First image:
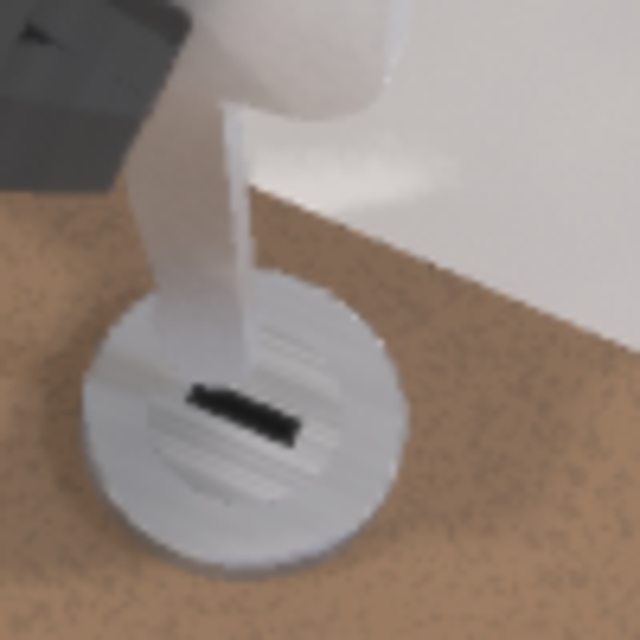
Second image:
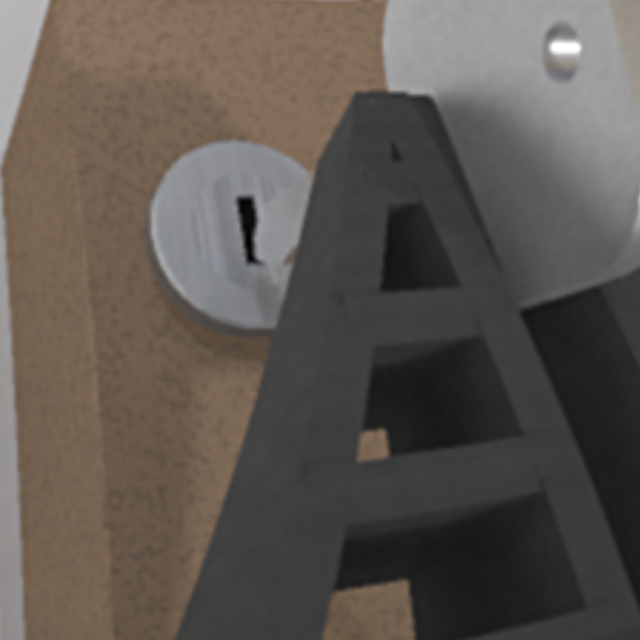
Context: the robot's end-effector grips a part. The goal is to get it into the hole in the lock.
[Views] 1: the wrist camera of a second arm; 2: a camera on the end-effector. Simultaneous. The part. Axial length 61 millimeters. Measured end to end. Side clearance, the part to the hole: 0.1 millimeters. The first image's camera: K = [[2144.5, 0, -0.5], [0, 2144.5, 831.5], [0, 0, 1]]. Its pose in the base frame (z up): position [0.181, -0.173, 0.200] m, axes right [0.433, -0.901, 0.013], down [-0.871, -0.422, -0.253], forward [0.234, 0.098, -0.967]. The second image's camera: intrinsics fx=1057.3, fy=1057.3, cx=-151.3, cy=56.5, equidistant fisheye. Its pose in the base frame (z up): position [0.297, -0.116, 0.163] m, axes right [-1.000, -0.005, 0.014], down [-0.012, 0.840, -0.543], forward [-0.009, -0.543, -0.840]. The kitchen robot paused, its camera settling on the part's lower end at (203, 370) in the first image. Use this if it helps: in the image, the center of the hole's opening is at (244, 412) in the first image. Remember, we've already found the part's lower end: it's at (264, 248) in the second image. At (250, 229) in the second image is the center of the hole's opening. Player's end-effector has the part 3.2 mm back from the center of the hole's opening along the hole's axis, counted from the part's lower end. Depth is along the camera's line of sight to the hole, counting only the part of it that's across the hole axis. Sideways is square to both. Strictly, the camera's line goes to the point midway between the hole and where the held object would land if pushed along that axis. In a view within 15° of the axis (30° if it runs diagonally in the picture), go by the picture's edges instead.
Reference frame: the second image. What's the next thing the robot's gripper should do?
Tilt the part's top 8° left and 7° away from the camera, pivoting on its tip. Move the part 3 mm left and 3 mm away from the camera. Then guide it straight in.
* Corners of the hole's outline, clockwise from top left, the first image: (198, 374), (304, 421), (291, 449), (184, 402)
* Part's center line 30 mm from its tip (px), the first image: (167, 93)
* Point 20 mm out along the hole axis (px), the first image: (284, 270)
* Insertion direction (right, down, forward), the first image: [-0.01, 0.25, 0.97]
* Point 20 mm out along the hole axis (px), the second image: (318, 145)
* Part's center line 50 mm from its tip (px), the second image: (531, 85)
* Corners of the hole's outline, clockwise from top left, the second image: (234, 196), (253, 196), (265, 263), (246, 264)
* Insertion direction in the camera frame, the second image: [-0.01, 0.54, 0.84]
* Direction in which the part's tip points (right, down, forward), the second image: [-0.01, 0.38, 0.93]
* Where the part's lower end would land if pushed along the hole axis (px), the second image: (254, 259)
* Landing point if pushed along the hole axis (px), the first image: (198, 390)
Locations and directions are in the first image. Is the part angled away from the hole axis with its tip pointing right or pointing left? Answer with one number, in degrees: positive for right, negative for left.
11
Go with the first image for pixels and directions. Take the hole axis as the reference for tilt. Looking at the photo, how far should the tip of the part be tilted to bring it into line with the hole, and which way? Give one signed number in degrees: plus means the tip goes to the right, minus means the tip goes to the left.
-11°
